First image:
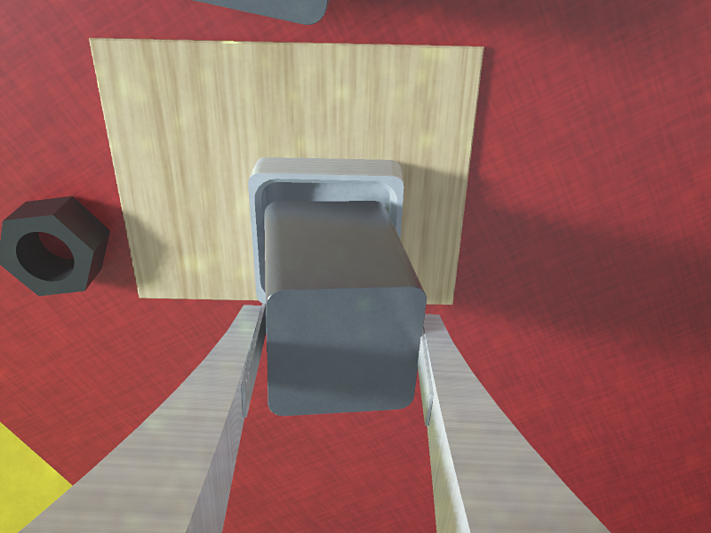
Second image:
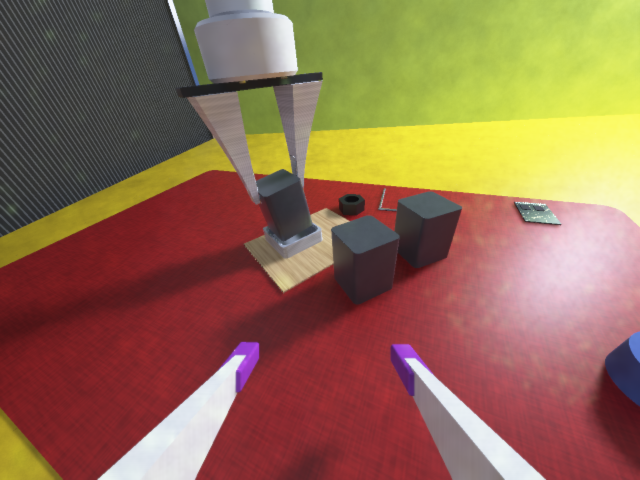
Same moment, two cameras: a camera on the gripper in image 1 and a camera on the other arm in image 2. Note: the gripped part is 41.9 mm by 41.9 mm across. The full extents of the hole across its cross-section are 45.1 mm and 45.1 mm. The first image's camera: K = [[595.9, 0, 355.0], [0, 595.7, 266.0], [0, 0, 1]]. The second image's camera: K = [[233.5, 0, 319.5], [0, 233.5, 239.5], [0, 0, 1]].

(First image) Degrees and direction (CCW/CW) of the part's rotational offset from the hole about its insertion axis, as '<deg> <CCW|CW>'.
1.9 CW
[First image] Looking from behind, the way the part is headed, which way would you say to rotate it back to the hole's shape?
Counterclockwise.
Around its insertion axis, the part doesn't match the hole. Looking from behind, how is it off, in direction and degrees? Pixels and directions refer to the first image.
Clockwise by 1.9°
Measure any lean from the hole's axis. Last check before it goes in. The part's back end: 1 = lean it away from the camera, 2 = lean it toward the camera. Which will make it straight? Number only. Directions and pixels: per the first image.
1
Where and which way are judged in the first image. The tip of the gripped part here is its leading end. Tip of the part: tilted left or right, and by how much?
Left by 8.3°
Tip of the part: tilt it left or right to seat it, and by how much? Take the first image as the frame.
Right by 8.3°
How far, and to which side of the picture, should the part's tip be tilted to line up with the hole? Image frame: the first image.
8.3° to the right
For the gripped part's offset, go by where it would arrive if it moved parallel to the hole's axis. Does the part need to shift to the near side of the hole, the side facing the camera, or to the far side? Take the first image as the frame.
near
